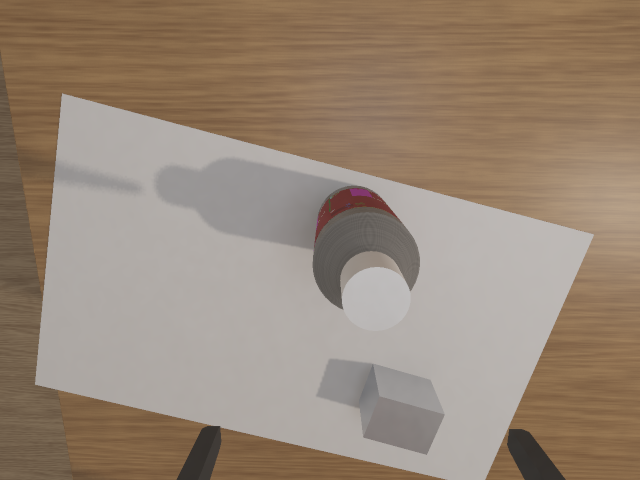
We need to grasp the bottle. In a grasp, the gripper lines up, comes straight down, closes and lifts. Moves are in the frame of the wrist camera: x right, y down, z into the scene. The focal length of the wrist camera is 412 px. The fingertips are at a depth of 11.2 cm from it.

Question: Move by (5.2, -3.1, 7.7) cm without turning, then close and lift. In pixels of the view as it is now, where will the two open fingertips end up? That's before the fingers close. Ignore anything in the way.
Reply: (373, 288) and (544, 288)

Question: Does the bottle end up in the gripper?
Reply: No.
